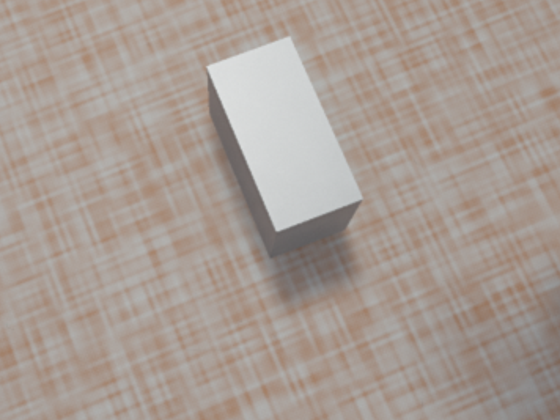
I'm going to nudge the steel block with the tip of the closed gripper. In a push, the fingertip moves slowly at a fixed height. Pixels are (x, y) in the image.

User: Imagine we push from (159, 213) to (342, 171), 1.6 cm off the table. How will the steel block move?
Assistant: It slides, and turns counterclockwise by about 55° (seen from above).
